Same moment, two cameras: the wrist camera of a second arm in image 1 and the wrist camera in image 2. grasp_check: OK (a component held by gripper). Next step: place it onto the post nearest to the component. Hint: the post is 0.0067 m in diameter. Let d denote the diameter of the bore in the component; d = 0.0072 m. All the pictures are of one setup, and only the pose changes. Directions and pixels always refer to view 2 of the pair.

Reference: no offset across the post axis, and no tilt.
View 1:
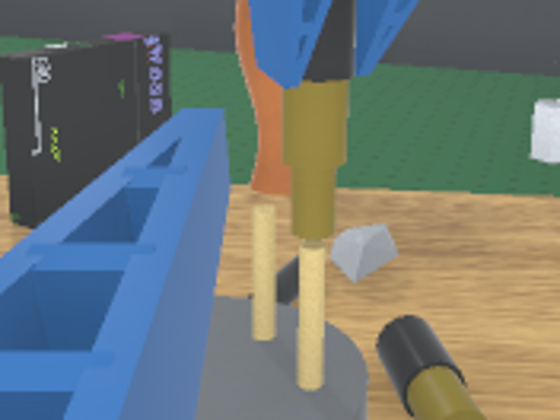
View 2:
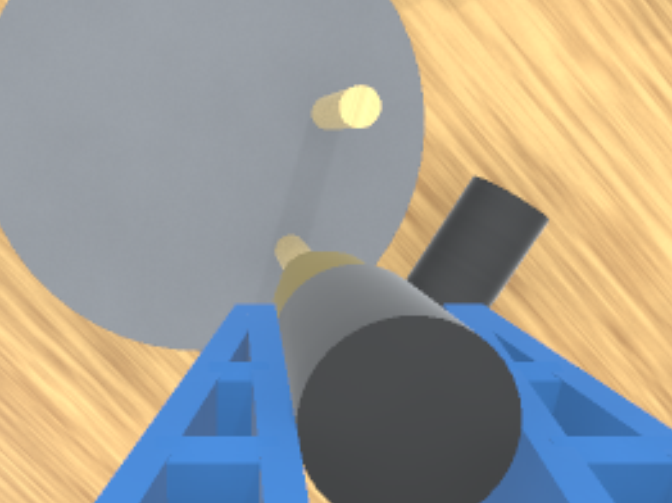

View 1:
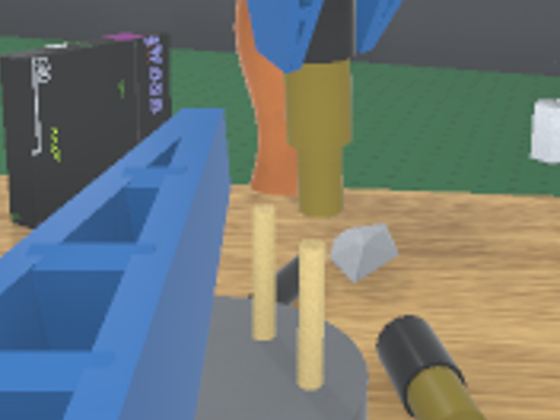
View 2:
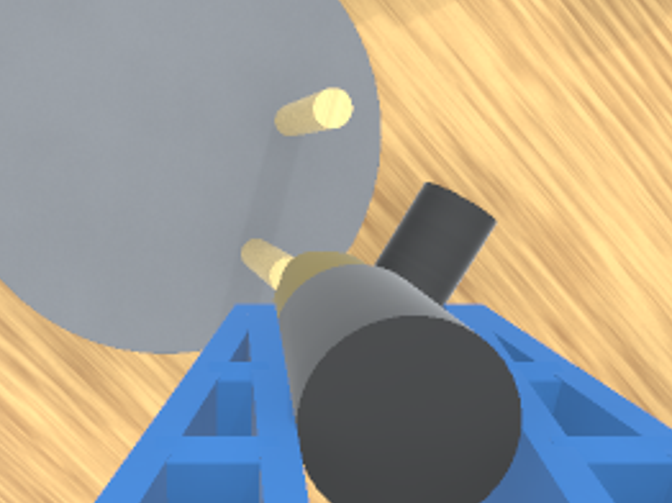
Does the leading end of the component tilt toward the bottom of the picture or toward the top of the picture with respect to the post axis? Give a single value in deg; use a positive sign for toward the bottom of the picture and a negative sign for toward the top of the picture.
-2
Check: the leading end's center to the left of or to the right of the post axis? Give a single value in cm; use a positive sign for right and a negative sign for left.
+0.25
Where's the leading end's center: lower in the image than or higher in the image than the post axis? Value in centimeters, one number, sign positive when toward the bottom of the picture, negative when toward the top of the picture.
+0.03
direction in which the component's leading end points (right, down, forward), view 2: [0.00, -0.20, 0.98]
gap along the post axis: 0.90 cm

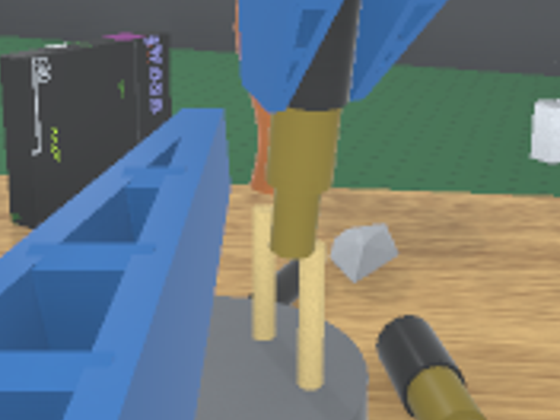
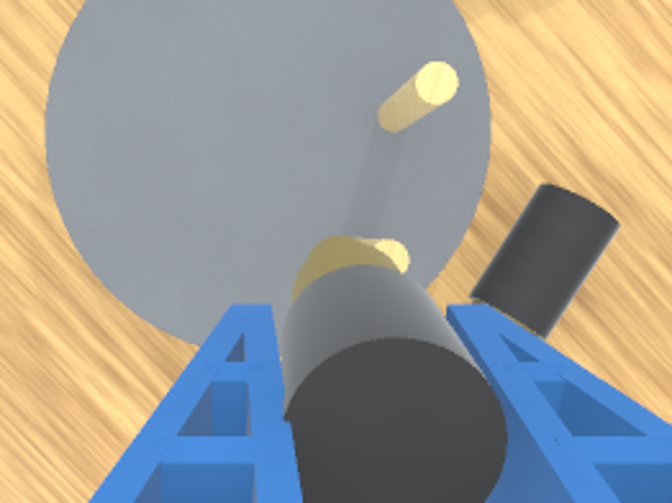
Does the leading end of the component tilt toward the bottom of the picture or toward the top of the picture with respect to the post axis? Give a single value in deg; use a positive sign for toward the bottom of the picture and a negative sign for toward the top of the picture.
-10
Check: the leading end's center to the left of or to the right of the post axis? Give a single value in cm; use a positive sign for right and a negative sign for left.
-0.81
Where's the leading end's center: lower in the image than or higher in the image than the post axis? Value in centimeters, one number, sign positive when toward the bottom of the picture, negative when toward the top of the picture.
+0.15
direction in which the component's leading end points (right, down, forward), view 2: [0.08, -0.27, 0.96]
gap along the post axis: 0.17 cm
